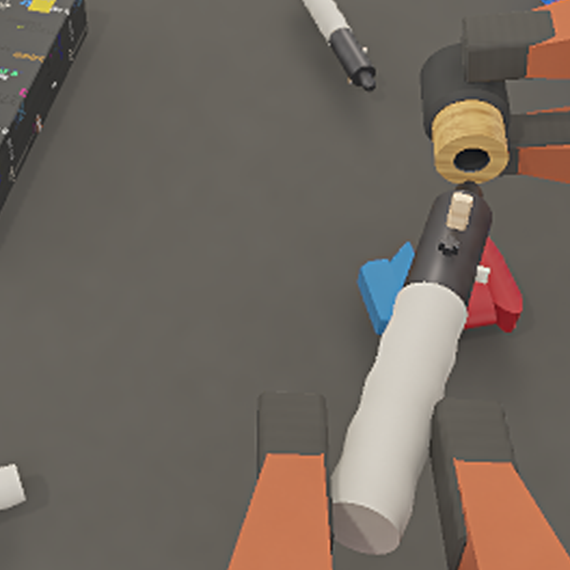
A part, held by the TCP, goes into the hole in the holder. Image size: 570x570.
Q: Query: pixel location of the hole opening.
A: (471, 160)
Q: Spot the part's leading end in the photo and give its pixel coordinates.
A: (470, 188)
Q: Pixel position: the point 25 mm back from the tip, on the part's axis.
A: (440, 280)
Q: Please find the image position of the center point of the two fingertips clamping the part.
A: (377, 416)
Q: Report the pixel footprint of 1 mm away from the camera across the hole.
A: 3.9
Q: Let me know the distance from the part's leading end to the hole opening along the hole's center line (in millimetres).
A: 4
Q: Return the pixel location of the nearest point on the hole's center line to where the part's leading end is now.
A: (473, 176)
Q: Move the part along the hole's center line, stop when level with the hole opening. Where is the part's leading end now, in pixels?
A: (468, 171)
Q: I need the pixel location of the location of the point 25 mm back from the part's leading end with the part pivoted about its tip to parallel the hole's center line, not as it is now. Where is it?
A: (483, 303)
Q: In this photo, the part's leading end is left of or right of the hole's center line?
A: left
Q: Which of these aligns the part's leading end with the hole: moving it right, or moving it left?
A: right
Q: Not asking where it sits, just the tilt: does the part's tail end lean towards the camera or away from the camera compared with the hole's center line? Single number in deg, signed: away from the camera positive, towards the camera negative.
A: -13
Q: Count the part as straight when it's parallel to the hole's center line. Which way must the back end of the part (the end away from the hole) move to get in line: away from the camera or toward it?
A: Away from the camera
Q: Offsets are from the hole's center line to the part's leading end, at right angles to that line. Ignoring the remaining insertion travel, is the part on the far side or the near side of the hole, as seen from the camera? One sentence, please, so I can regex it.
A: It is on the far side.
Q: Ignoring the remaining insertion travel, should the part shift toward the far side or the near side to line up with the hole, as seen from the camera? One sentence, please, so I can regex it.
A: It should shift toward the near side.
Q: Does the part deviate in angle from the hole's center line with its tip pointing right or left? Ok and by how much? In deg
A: 14° right
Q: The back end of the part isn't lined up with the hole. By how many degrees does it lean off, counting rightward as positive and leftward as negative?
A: -14°
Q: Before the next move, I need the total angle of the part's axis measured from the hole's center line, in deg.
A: 19
